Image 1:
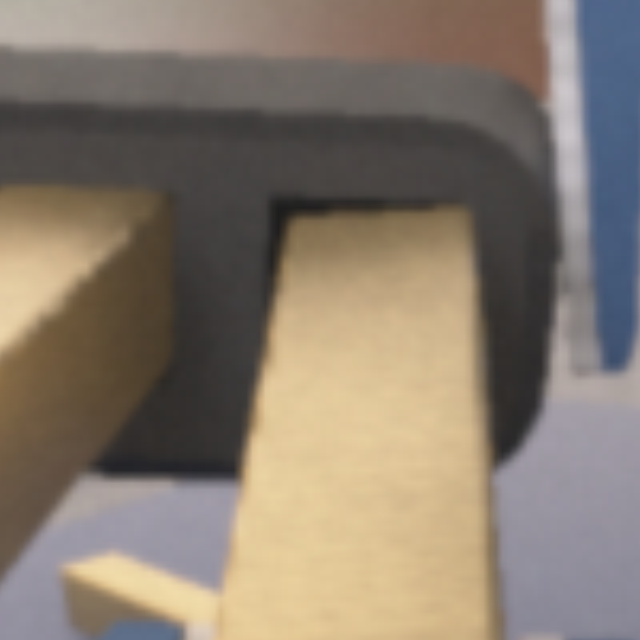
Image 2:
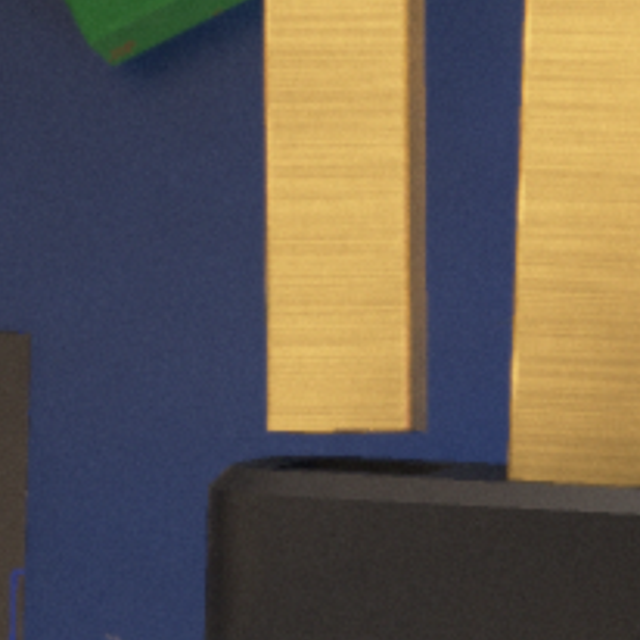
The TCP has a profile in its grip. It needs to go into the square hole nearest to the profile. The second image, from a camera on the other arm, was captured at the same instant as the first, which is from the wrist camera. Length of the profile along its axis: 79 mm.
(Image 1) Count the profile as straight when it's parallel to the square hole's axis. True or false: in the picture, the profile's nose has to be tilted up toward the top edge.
False
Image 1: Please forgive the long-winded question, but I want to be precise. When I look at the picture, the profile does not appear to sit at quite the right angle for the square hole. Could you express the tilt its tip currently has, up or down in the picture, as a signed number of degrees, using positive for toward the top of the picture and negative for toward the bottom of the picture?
+3.8°
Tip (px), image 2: [350, 431]
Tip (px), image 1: [386, 303]
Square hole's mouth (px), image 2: [368, 466]
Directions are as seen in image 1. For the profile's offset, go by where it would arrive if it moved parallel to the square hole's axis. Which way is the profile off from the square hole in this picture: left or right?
right
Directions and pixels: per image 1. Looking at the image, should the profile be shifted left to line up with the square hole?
Yes
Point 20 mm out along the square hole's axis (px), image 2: [377, 182]
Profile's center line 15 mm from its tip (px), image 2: [348, 220]
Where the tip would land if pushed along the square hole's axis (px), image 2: [349, 465]
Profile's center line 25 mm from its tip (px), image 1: [381, 414]
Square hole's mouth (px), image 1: [363, 296]
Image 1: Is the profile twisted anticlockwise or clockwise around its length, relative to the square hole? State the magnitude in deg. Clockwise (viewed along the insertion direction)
5.5 deg anticlockwise
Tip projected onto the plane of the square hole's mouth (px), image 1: [389, 297]
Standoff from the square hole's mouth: 2 mm
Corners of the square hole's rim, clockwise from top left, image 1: [268, 195], [464, 203], [458, 397], [262, 389]
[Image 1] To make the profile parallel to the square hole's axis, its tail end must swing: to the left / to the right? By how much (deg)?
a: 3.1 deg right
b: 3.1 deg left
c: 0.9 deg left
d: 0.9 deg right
b
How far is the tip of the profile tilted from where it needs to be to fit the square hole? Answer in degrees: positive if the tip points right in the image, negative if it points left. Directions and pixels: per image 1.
-3.1°
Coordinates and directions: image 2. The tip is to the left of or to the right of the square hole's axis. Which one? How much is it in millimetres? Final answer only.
1 mm left
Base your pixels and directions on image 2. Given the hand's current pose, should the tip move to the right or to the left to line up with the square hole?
Right
